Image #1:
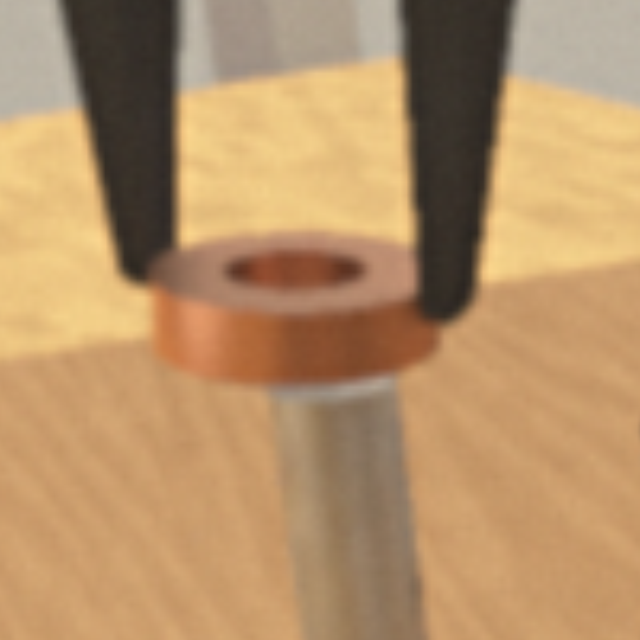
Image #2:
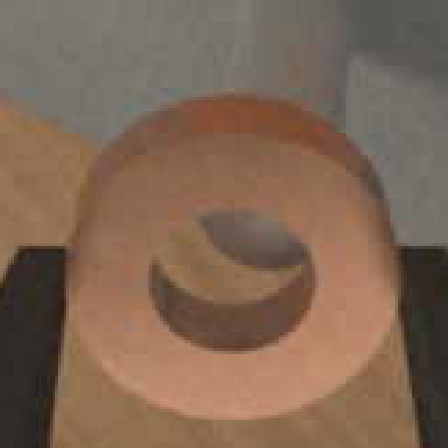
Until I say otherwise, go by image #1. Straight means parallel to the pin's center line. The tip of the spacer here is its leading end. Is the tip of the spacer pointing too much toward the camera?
No
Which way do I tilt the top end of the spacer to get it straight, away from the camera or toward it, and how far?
Away from the camera, 3 degrees
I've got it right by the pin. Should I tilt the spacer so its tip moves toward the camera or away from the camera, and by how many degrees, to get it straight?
Tip toward the camera, 3°
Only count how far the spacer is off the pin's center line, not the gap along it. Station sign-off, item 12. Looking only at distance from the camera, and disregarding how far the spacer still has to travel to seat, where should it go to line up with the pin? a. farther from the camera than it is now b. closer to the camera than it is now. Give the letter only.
b
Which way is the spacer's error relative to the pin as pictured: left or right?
Left
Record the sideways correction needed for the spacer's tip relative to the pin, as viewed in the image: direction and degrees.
Right, 6°
